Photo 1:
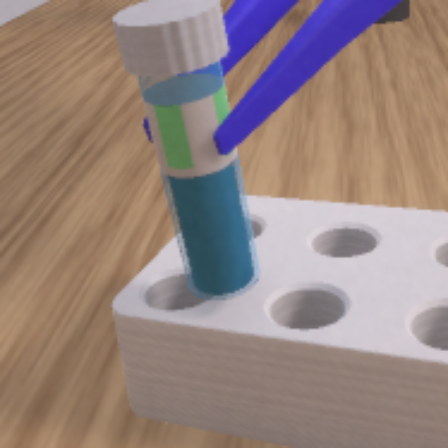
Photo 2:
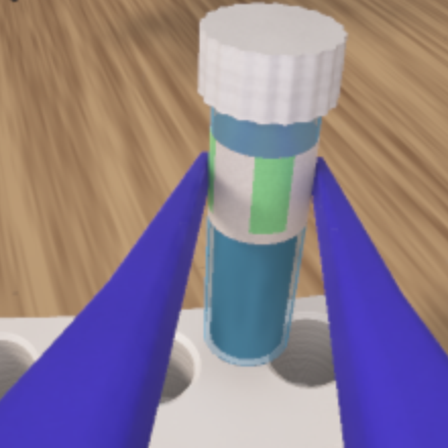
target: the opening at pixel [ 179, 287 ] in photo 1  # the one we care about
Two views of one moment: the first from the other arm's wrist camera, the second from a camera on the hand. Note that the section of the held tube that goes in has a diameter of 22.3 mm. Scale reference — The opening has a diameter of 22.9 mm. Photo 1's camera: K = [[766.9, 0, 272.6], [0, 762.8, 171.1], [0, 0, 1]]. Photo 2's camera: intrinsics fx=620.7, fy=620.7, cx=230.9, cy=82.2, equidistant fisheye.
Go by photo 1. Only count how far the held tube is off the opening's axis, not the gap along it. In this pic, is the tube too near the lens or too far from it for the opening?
Too near
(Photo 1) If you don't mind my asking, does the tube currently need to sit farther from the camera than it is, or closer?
farther
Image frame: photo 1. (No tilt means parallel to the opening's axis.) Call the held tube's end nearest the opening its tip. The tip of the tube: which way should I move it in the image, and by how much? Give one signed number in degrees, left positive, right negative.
5°
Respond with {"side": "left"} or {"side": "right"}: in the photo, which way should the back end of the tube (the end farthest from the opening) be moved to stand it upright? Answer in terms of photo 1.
{"side": "right"}
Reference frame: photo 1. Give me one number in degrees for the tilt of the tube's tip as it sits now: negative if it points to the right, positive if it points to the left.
-5°
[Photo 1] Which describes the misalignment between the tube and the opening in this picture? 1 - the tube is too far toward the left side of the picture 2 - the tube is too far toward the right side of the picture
2
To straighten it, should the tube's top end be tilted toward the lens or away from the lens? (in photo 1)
Away from the lens, 4 degrees.
